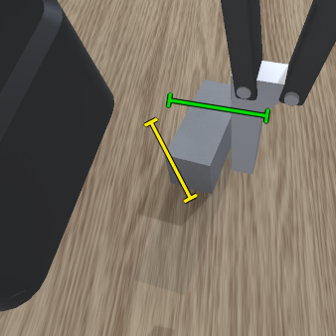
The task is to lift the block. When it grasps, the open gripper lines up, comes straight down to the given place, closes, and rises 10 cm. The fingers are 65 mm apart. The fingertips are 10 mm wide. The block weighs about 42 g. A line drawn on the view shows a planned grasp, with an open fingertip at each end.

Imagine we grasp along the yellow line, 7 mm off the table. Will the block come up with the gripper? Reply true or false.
false
